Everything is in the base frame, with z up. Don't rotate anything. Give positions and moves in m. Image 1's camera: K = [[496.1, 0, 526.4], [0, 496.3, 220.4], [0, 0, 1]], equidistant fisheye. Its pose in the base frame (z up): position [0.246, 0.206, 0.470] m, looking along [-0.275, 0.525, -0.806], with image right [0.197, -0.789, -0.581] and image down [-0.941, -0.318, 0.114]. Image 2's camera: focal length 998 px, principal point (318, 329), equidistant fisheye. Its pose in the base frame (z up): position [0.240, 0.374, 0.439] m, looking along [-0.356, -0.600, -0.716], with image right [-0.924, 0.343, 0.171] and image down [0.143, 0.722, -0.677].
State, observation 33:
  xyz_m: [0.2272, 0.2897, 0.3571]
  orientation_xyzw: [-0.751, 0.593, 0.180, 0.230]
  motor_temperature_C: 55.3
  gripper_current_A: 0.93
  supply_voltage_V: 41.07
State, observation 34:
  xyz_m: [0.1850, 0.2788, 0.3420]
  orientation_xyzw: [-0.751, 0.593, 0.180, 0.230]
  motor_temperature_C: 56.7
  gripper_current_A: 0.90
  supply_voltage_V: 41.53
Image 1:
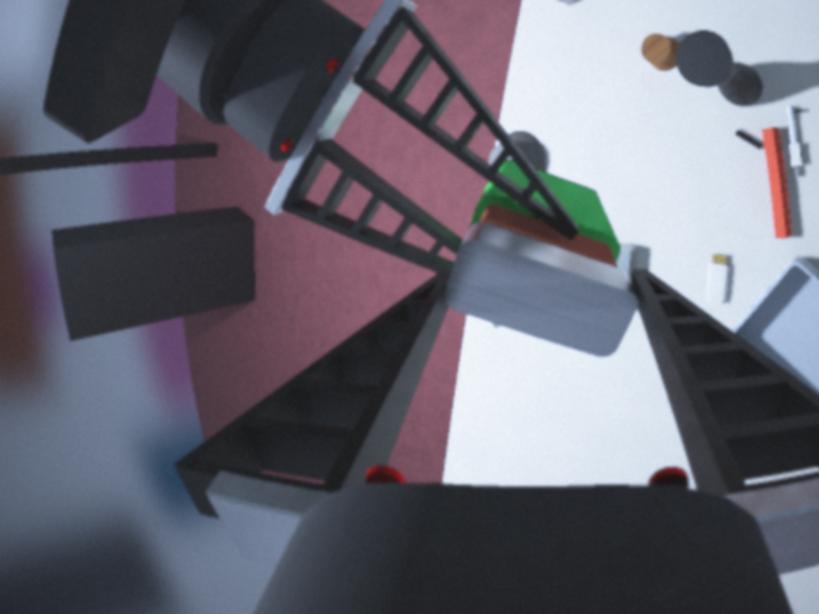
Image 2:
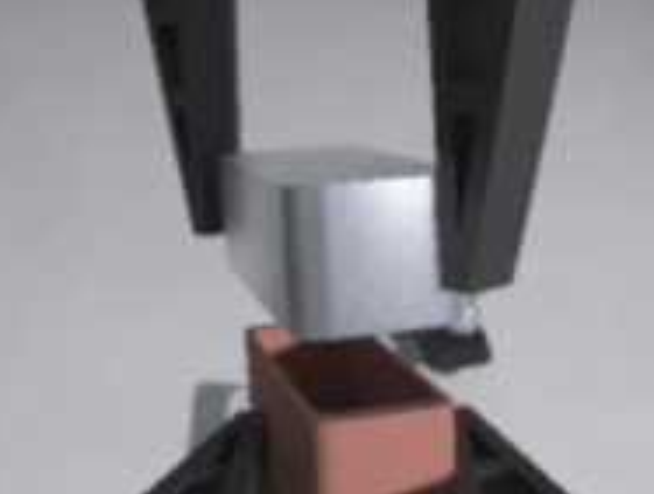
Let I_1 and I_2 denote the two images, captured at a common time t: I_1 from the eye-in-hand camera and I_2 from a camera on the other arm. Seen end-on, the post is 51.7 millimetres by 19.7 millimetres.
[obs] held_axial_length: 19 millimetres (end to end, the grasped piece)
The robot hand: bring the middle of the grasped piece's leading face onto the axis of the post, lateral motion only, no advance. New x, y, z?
[0.1850, 0.2788, 0.3420]
